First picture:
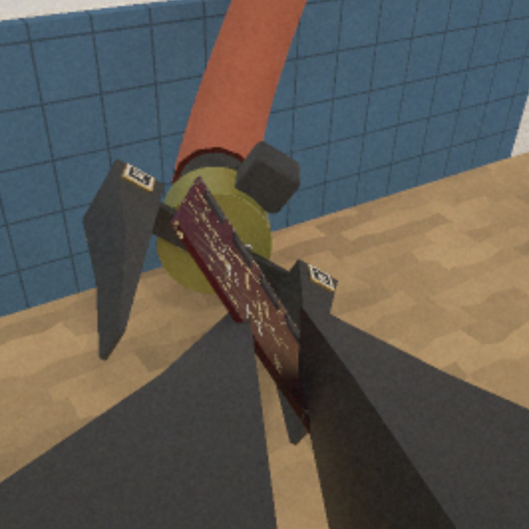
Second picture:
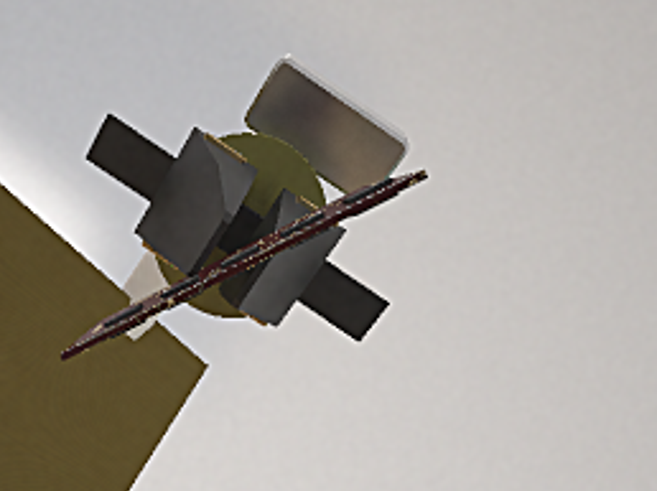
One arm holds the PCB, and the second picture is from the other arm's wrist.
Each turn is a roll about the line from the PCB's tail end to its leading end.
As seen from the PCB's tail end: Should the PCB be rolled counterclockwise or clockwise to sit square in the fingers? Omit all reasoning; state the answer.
clockwise
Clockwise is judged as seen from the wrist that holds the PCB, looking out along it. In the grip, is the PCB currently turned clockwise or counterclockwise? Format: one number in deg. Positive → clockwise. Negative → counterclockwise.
-32.0
